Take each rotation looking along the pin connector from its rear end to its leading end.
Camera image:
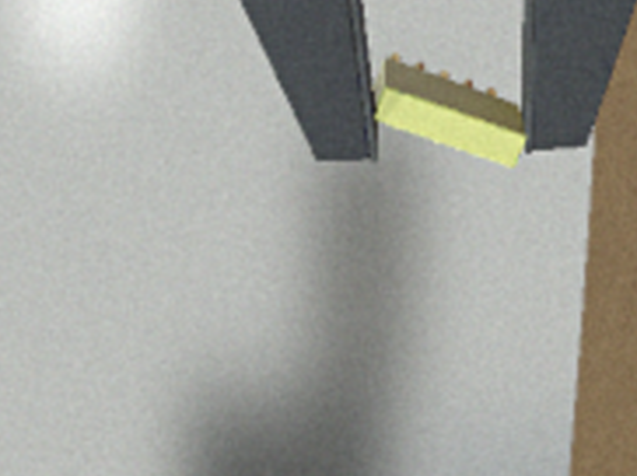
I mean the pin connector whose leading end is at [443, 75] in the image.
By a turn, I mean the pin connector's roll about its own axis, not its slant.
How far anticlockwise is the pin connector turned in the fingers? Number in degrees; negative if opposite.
-24.2
